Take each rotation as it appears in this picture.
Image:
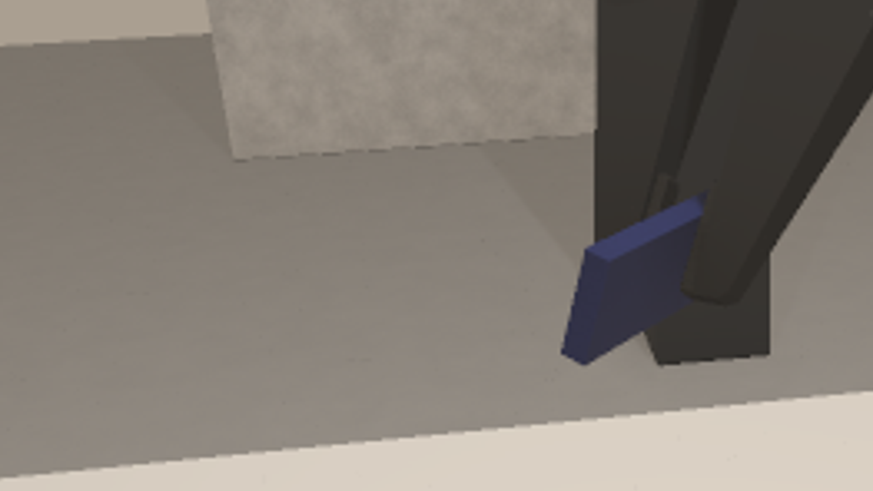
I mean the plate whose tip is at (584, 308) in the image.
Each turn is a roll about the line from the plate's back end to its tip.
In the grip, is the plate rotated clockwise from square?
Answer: yes

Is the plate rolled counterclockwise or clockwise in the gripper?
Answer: clockwise
